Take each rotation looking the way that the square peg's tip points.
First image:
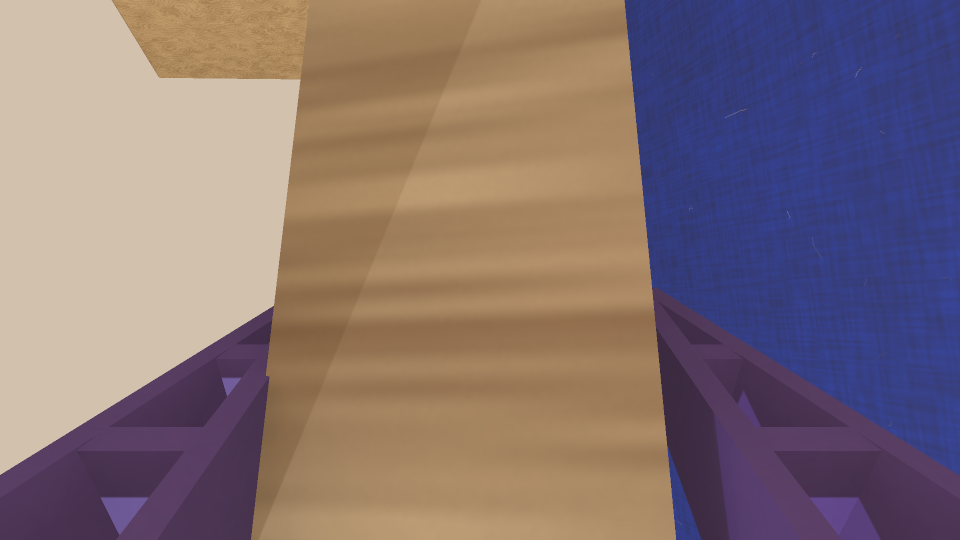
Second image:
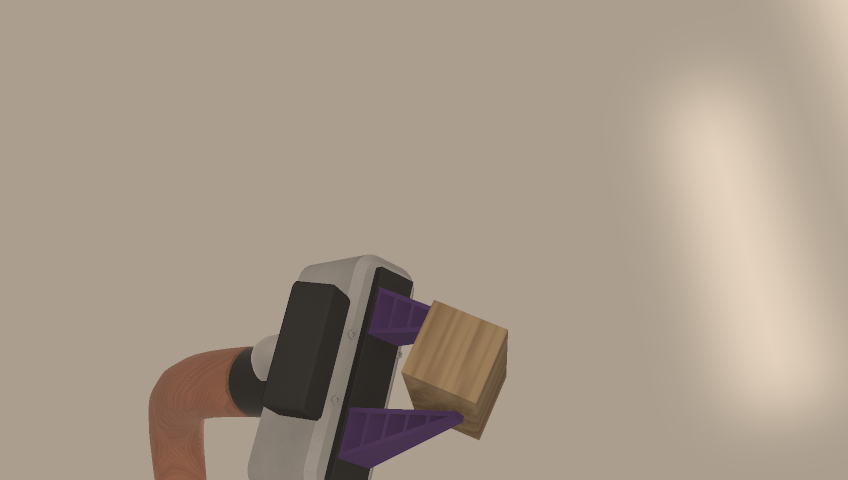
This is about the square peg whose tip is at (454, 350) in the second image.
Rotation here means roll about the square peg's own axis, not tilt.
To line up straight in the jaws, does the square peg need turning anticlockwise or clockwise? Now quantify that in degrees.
12 degrees clockwise

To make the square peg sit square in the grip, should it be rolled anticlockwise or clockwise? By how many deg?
12 degrees clockwise

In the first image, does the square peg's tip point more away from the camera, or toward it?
away
